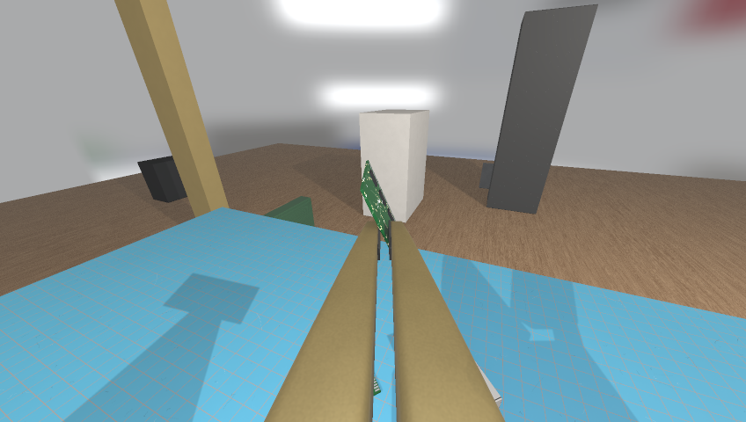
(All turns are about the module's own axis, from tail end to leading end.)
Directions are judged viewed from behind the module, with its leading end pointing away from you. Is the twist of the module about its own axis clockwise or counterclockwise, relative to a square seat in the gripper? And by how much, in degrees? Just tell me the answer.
22 degrees counterclockwise
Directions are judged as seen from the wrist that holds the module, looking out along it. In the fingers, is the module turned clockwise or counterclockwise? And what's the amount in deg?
22 degrees counterclockwise
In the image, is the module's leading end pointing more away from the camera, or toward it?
Away
